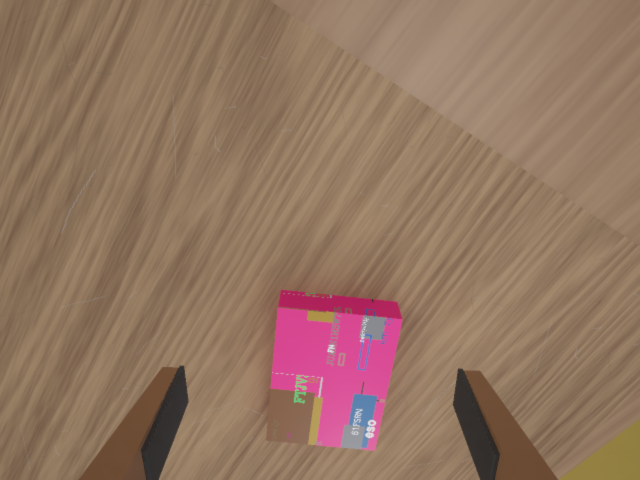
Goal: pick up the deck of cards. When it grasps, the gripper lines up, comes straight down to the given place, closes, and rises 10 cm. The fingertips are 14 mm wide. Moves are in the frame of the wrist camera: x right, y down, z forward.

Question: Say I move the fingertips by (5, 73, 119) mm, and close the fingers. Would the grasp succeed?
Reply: No.

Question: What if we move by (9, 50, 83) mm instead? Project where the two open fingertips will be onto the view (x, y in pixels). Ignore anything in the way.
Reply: (254, 434) and (422, 436)
